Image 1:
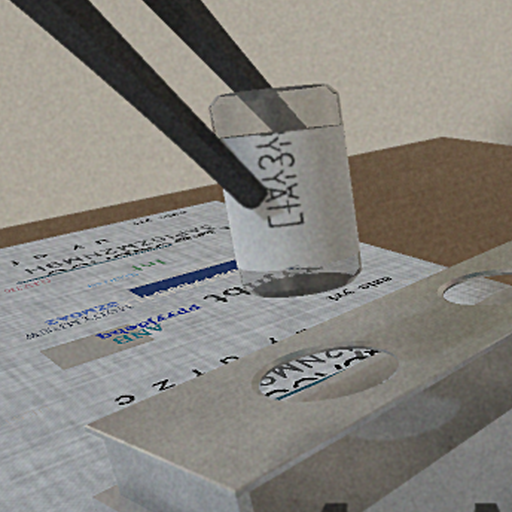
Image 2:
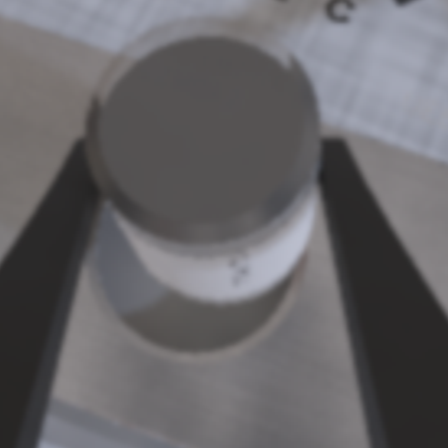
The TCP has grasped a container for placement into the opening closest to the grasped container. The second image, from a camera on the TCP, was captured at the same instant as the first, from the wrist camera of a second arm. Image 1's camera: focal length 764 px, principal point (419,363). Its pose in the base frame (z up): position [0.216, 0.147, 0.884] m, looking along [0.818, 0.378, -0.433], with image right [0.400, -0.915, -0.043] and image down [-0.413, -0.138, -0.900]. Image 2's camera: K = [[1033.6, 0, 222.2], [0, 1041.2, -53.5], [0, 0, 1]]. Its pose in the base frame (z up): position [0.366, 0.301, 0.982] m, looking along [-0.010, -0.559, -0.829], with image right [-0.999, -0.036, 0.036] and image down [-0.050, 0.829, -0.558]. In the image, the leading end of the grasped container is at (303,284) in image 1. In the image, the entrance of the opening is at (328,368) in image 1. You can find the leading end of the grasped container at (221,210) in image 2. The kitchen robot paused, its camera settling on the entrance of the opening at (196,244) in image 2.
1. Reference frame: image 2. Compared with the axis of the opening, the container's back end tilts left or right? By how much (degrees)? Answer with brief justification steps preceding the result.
Leading end at (221,210)
30 mm back along its center line: (208,153)
If it were straight, that would be at (220,154)
The difference has a component of 12.1 px left
At about 7.55 px/mm, that's 12.1 / 7.55 = 1.6 mm
Its back end leans asin(1.6 / 30) = 3° that way, so its leading end points right
Answer: Left, 3°
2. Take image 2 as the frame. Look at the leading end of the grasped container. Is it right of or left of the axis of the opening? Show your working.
Leading end at (221,210), opening at (196,244)
Gap along the axis ≈ 24.0 mm
Pushed straight in, it lands at (221,243)
Its miss has a component of 25.2 px right
Scale that way ≈ 5.6 px/mm
Offset = 25.2 / 5.6 = 4.5 mm
Answer: Right
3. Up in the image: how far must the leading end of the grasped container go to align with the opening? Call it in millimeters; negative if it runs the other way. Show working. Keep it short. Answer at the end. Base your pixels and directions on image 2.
Leading end at (221,210), opening at (196,244)
Gap along the axis ≈ 24.0 mm
Pushed straight in, it lands at (221,243)
Its miss has a component of 0.8 px up in the image
Scale that way ≈ 5.74 px/mm
Offset = 0.8 / 5.74 = 0.1 mm
Answer: -0.1
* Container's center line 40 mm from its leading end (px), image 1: (275,109)
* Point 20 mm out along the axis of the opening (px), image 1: (314,294)
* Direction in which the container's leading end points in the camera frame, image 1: [0.10, 0.94, 0.32]
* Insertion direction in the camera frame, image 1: [0.13, 0.92, 0.36]
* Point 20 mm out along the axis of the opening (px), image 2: (193,217)
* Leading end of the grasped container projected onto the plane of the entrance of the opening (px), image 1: (320,375)
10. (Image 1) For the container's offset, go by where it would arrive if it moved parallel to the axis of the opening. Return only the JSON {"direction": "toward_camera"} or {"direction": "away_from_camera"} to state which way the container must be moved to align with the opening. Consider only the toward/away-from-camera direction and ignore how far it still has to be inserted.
{"direction": "away_from_camera"}
